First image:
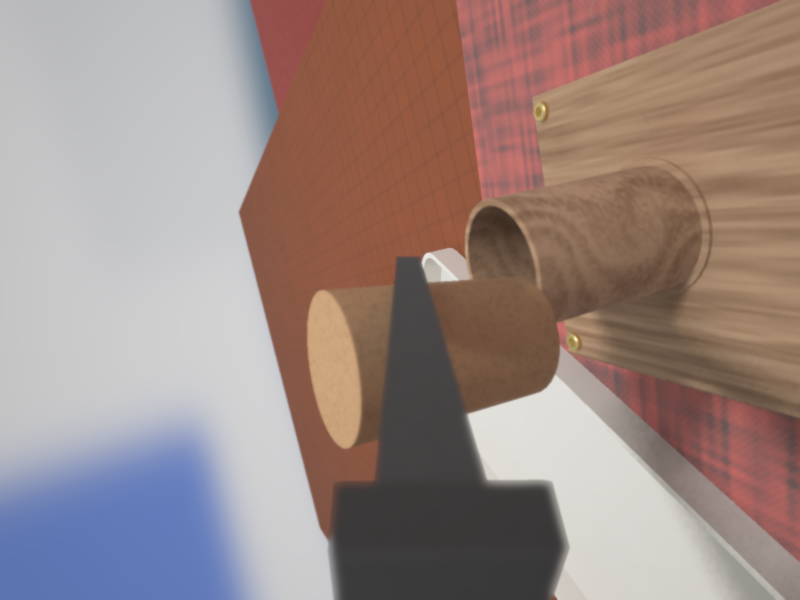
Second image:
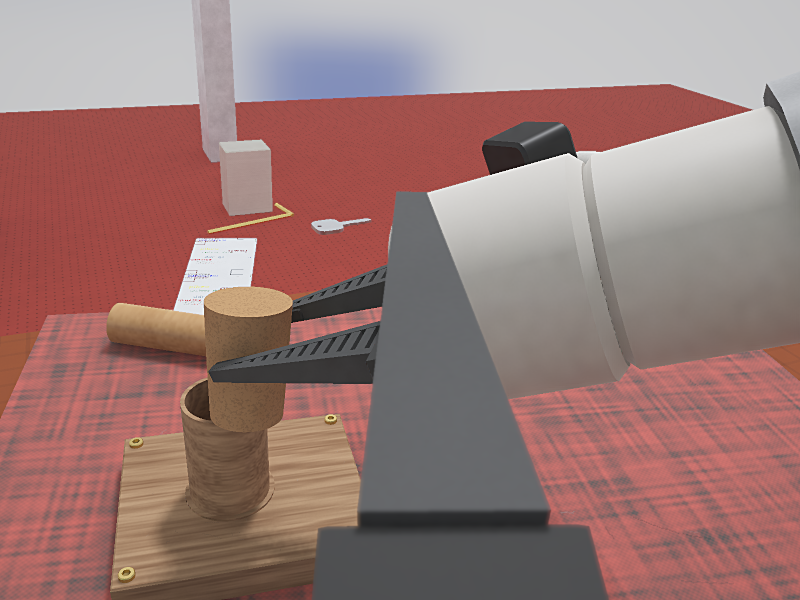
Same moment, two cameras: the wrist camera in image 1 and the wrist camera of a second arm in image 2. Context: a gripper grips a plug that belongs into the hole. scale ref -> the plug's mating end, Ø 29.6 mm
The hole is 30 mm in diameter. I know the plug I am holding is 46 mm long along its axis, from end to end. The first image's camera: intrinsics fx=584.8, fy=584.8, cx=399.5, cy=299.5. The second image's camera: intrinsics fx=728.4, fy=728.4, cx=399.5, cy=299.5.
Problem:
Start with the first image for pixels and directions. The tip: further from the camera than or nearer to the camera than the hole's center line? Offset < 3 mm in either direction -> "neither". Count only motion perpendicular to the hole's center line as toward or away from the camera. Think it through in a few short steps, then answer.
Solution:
The first image: tip at (520, 335), hole at (499, 267)
The second image: tip at (247, 413), hole at (223, 397)
Let g be the gap along the axis, d the offset away from the first image's camera, and s the offset downward in the first image
s ≈ 16.6 mm
In the first image it looks -0.7 mm out along the axis: 0.87 g + 0.5 d - 0.03 s = -0.7
In the second image it looks 8.2 mm across the axis (right is positive): -0.97 d + 0.25 s = 8.2
Solving: g = 2.2 mm, d = -4.2 mm
Answer: nearer

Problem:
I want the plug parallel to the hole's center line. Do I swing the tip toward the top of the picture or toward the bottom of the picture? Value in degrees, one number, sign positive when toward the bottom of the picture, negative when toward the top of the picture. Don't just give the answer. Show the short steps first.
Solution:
Tip at (520, 335)
30 mm back along its center line: (403, 356)
If it were straight, that would be at (401, 372)
The difference has a component of 15.5 px toward the top of the picture
At about 4.75 px/mm, that's 15.5 / 4.75 = 3.3 mm
Its rear end leans asin(3.3 / 30) = 6° that way, so its tip points toward the bottom of the picture
Answer: -6

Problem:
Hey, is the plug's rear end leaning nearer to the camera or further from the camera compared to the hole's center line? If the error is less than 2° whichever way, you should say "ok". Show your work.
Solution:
Tip at (520, 335)
30 mm back along its center line: (403, 356)
If it were straight, that would be at (401, 372)
The difference has a component of 4.4 px nearer to the camera
At about 1.5 px/mm, that's 4.4 / 1.5 = 2.9 mm
Its rear end leans asin(2.9 / 30) = 6° that way, so its tip points further from the camera
Answer: nearer

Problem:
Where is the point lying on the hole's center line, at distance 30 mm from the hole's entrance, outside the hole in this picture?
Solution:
(384, 297)

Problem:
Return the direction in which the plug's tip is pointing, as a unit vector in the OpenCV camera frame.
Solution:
[0.90, -0.12, 0.42]

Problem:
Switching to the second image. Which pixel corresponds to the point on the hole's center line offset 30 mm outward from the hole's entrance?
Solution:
(218, 332)

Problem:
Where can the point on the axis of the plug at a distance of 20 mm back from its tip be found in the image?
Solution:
(247, 366)

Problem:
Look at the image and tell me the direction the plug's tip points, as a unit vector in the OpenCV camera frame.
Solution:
[-0.08, 0.94, 0.34]

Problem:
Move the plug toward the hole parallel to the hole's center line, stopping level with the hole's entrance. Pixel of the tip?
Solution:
(247, 418)

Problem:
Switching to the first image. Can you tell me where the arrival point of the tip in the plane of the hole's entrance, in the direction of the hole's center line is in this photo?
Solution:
(527, 333)

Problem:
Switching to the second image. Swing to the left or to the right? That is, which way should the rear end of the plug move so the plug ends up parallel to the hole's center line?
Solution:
left

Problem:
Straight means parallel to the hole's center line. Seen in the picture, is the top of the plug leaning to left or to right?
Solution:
right

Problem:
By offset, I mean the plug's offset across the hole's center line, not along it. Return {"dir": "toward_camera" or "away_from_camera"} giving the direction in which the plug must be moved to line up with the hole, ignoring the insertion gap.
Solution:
{"dir": "away_from_camera"}

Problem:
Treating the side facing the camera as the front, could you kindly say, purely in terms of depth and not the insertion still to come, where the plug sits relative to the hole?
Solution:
In front of it
